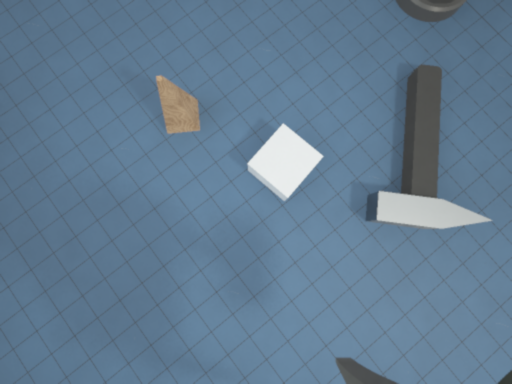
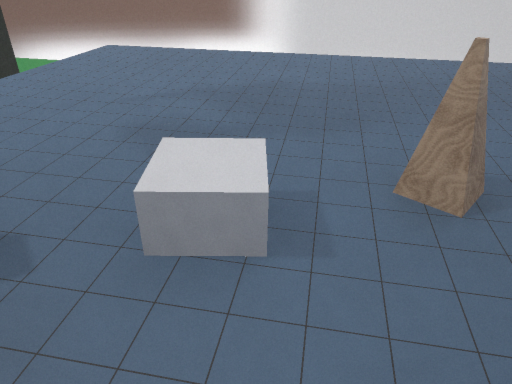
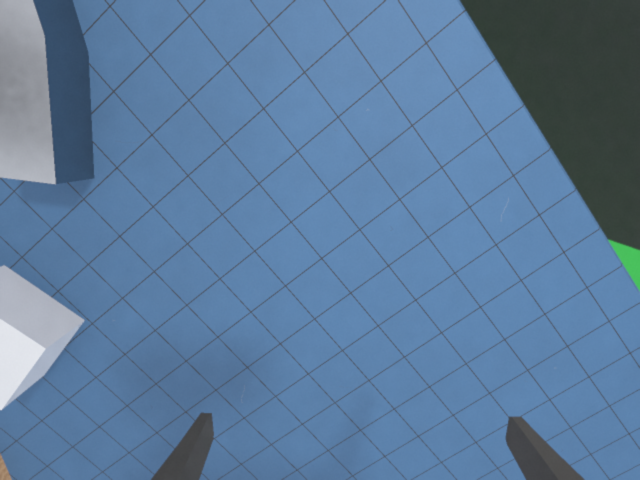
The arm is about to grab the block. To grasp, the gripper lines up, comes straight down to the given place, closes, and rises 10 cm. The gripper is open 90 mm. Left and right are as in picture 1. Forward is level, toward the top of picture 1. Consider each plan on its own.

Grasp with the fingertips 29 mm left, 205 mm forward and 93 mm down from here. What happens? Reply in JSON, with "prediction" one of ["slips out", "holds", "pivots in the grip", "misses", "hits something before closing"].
{"prediction": "holds"}

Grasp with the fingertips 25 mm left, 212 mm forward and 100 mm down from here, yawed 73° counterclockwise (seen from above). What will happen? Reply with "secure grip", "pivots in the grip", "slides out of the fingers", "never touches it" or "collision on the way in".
secure grip

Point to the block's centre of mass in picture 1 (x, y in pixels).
(283, 163)

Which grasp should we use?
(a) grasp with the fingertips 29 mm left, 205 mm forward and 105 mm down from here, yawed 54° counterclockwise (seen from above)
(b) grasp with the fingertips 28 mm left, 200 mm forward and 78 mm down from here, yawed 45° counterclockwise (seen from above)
(a)

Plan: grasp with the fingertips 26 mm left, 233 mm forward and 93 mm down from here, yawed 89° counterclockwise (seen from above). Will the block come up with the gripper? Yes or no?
No

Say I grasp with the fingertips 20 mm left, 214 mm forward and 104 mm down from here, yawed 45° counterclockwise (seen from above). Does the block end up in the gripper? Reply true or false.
true

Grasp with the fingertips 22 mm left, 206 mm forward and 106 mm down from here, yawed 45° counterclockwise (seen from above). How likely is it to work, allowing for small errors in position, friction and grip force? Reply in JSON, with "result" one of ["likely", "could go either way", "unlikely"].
{"result": "likely"}

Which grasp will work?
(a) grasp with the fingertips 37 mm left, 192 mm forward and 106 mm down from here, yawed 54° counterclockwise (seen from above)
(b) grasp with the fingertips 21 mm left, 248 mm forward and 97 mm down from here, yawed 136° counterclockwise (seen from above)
(a)
